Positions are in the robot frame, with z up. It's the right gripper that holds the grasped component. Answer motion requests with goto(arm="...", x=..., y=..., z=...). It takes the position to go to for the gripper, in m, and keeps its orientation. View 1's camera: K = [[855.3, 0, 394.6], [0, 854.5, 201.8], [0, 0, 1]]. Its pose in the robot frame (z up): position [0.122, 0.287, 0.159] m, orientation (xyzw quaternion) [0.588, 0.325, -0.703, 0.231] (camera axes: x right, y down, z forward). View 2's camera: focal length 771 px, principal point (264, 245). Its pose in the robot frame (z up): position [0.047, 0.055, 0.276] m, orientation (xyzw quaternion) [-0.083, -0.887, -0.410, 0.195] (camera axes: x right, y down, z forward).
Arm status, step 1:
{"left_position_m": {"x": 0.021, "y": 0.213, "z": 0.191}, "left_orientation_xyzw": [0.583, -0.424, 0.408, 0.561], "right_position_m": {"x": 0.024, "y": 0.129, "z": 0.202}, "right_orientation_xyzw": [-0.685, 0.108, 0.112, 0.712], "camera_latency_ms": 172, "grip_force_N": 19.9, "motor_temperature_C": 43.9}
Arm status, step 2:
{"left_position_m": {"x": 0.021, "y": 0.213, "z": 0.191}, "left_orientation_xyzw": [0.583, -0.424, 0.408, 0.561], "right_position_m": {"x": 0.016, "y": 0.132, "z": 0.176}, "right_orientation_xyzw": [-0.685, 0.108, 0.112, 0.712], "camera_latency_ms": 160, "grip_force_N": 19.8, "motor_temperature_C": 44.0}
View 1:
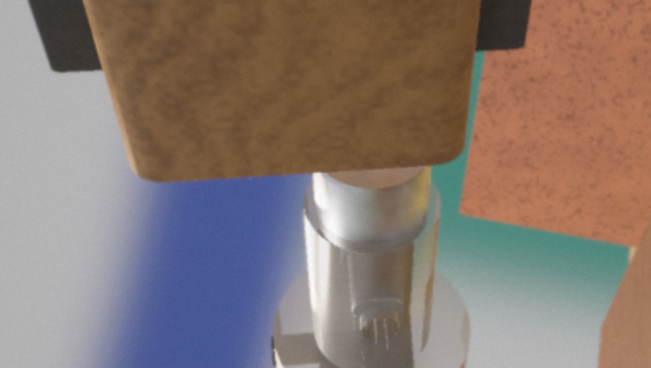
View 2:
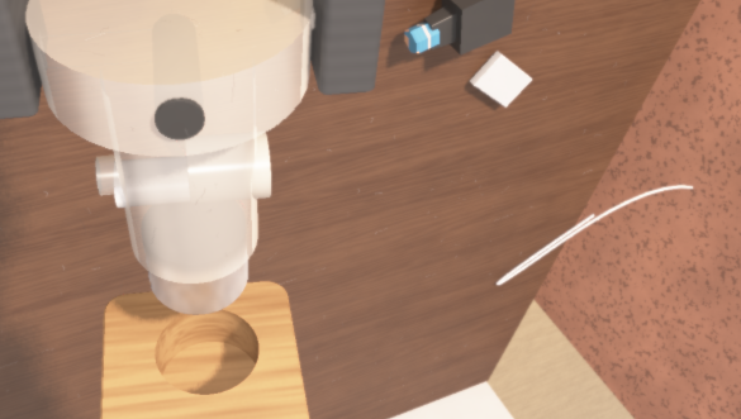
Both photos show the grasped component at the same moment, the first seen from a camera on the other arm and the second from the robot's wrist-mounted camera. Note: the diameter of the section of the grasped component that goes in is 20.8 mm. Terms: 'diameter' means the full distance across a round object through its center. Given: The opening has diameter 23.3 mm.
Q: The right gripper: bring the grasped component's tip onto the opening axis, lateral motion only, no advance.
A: goto(arm="right", x=0.018, y=0.132, z=0.183)
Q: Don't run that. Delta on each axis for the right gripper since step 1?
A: {"x": -0.008, "y": 0.003, "z": -0.026}
